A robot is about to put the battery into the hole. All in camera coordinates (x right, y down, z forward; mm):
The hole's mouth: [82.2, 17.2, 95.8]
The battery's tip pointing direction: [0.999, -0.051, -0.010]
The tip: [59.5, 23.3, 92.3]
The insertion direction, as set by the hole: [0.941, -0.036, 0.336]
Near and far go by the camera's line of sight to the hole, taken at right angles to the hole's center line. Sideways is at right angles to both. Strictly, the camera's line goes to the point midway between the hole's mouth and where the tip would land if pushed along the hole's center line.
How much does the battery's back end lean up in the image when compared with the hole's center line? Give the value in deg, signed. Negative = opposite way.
+6

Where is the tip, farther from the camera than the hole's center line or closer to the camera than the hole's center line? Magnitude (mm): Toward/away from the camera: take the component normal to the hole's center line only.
5.9 mm farther

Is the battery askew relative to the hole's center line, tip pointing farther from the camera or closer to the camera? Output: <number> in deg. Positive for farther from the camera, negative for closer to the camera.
-19

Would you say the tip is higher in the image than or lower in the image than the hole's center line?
lower
